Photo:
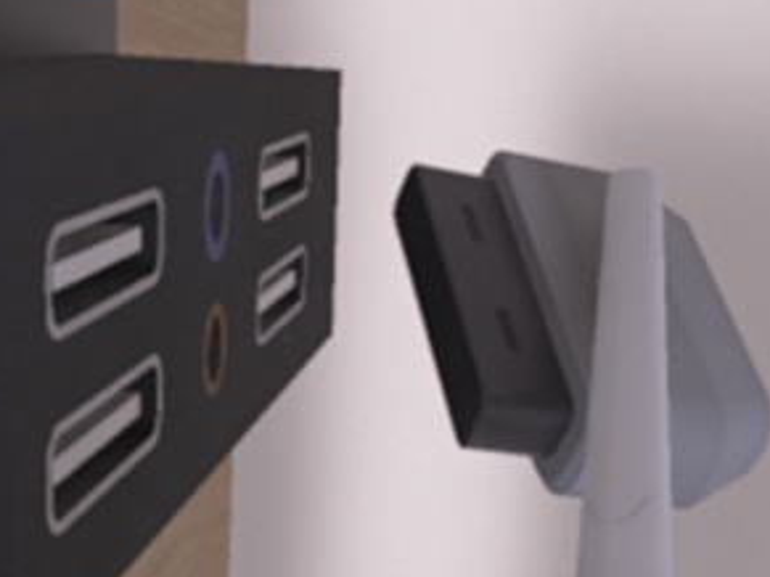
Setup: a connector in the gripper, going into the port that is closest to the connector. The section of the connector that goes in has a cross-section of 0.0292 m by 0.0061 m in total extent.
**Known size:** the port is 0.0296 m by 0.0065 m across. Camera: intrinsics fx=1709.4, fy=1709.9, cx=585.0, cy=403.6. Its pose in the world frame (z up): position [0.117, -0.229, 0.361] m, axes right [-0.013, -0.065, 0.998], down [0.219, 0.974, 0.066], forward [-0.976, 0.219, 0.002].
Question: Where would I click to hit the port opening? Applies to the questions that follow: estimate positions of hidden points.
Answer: (110, 257)
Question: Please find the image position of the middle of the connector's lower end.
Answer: (434, 296)
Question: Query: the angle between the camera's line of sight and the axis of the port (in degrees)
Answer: 74
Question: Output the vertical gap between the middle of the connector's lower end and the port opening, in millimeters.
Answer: 25.1
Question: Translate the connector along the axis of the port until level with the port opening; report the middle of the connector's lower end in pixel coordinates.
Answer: (110, 275)
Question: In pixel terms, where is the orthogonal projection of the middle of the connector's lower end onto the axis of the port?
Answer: (434, 278)
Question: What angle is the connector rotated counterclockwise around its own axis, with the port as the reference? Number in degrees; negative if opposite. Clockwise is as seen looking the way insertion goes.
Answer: 29
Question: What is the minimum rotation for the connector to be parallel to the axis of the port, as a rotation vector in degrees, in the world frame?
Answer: [10, 26, 0]
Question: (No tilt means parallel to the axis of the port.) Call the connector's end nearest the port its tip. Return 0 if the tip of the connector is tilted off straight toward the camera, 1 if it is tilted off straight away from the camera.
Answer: 0
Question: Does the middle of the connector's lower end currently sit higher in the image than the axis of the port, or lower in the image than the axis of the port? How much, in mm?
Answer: 1.4 mm lower
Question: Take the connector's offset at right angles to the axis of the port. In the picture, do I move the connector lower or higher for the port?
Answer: Move it higher in the picture.
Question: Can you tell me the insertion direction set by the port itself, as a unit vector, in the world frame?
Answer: [0.00, 0.00, -1.00]
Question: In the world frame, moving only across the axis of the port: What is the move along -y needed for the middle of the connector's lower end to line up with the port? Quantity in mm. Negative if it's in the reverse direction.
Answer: 1.4
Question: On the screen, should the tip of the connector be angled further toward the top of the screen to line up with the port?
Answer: No
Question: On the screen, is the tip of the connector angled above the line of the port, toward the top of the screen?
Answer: Yes
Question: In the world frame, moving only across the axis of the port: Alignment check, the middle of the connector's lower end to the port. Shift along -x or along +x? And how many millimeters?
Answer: 0.0 mm
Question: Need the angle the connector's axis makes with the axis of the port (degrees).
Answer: 27
